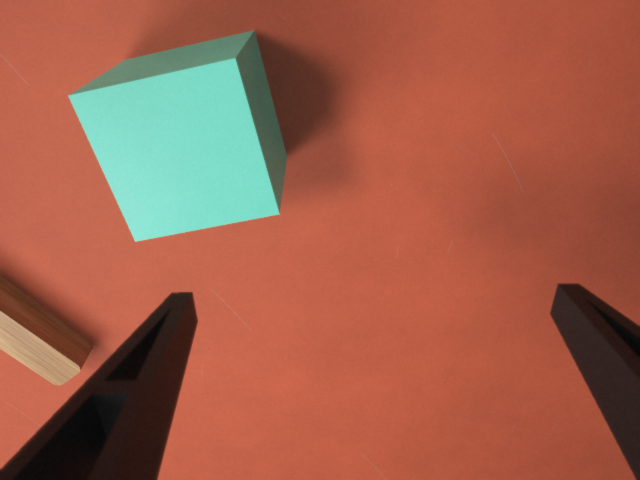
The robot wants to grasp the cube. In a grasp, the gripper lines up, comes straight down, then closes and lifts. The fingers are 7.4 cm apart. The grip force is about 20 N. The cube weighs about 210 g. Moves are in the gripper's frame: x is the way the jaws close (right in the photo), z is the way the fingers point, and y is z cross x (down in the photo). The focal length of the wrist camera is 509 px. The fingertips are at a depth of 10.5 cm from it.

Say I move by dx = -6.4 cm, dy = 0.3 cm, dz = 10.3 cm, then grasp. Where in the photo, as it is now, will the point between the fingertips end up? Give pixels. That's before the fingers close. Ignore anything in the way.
(180, 148)

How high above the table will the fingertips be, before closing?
5.8 cm

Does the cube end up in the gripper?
Yes

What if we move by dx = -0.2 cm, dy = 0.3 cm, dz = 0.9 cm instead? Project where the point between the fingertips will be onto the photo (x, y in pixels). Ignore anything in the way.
(361, 289)

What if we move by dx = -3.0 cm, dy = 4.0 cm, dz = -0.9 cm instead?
(243, 467)

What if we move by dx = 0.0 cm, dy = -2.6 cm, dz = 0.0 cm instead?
(378, 189)

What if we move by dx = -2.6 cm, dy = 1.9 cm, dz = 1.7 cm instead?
(264, 323)
